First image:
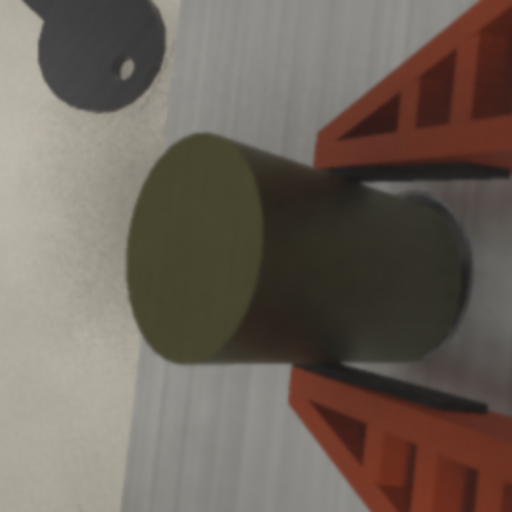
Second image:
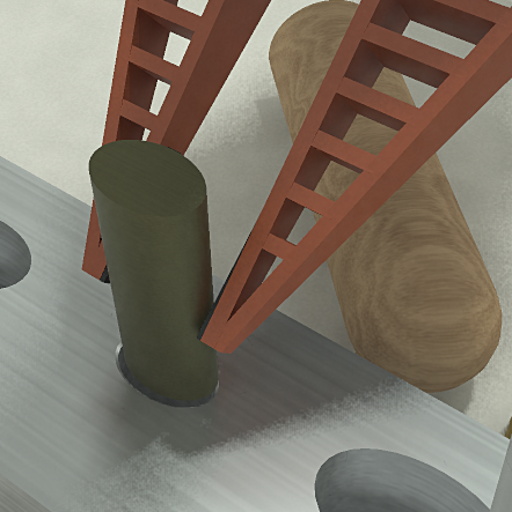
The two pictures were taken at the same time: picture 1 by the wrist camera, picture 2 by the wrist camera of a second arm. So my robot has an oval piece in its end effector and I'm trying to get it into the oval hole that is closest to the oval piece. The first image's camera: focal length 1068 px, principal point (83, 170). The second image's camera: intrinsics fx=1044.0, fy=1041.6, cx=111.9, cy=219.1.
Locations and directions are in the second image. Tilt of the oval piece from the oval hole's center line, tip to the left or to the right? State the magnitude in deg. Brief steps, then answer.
Tip at (170, 363)
30 mm back along its center line: (156, 257)
If it were straight, that would be at (175, 242)
The difference has a component of 18.0 px to the left
At about 6.67 px/mm, that's 18.0 / 6.67 = 2.7 mm
Its back end leans asin(2.7 / 30) = 5° that way, so its tip points to the right
Answer: 5 degrees right
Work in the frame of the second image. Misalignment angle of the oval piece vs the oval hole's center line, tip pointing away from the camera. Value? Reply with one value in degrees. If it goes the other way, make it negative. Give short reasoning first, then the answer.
If it were straight, the oval piece would be seen about 38° from end-on
It's seen about 32° from end-on
Its back end leans 38 - 32 = 6° nearer to the camera, so its tip points further from the camera
Answer: 6
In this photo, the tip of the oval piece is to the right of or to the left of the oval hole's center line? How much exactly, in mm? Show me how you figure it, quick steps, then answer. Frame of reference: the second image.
Tip at (170, 363), oval hole at (166, 368)
Gap along the axis ≈ 1.9 mm
Pushed straight in, it lands at (170, 370)
Its miss has a component of 4.2 px to the right
Scale that way ≈ 5.81 px/mm
Offset = 4.2 / 5.81 = 0.7 mm
Answer: 0.7 mm right
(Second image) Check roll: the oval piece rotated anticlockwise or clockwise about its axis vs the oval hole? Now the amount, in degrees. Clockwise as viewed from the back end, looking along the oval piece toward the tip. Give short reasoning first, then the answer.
Across its tip, its midline runs from (129, 339) to (213, 389)
Matched to the oval hole, that would run from (129, 339) to (213, 389)
So it's rolled about 0°
Answer: 0 degrees
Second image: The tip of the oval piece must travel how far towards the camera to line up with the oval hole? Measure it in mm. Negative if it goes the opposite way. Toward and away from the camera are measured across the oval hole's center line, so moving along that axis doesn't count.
-0.4
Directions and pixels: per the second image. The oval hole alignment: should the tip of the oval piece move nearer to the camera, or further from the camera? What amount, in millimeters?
0.4 mm further
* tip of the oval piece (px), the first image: (406, 282)
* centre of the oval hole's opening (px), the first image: (409, 275)
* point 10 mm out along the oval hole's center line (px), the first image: (389, 272)
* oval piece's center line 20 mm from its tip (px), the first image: (335, 270)
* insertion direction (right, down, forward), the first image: [0.48, 0.12, 0.87]
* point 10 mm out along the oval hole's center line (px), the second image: (167, 332)
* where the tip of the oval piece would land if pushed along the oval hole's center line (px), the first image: (410, 282)
